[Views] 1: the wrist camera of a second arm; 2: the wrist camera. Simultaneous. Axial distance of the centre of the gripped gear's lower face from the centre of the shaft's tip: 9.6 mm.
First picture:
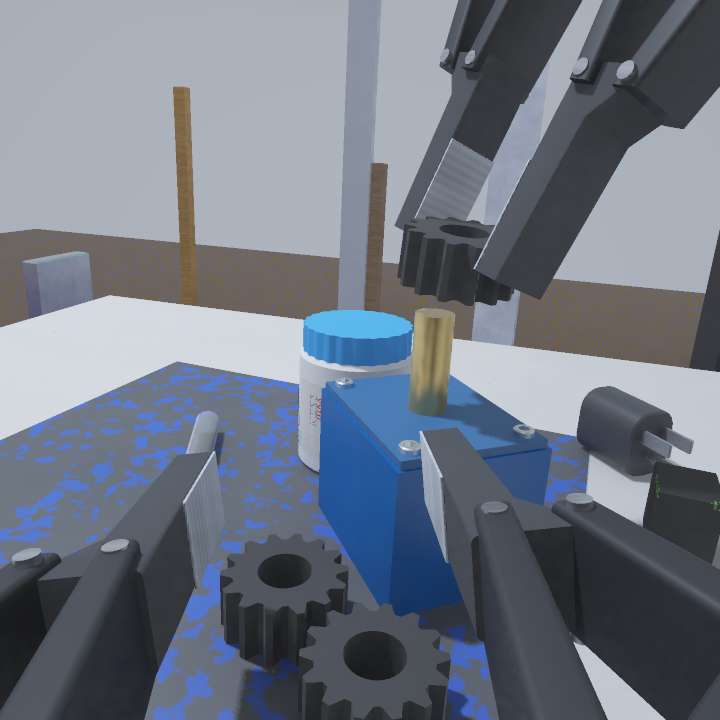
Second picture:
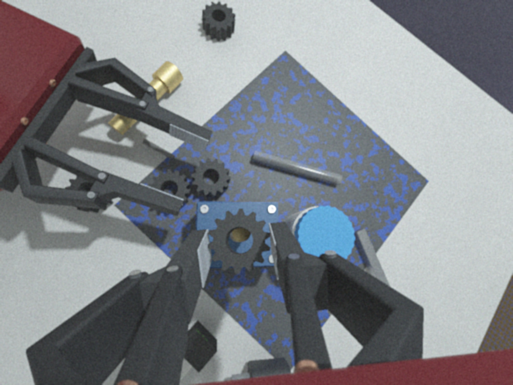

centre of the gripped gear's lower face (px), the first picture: [454, 284]
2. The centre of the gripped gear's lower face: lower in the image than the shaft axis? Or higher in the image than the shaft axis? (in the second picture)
lower
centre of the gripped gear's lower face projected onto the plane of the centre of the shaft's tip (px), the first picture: [452, 313]
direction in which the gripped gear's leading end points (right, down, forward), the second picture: [-0.01, 0.18, 0.98]
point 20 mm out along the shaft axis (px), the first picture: [440, 252]
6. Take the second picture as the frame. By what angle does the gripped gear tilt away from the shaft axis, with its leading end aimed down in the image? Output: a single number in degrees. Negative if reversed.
-0.6
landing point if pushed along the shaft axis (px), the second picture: [239, 240]
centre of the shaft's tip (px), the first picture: [435, 313]
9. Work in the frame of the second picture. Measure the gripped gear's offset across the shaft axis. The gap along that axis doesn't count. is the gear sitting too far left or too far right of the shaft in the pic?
too far left
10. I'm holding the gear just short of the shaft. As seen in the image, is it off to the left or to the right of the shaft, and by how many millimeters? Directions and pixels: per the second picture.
To the left, 1.3 mm
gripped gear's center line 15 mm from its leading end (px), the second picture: [239, 240]
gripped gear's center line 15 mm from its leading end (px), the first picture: [462, 240]
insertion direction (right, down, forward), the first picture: [-0.05, 0.95, 0.31]
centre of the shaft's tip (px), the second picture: [241, 232]
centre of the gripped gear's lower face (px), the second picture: [240, 240]
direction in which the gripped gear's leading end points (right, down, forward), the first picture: [-0.11, 0.90, 0.43]
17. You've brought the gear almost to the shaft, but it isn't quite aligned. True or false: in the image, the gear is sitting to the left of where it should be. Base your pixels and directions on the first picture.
False
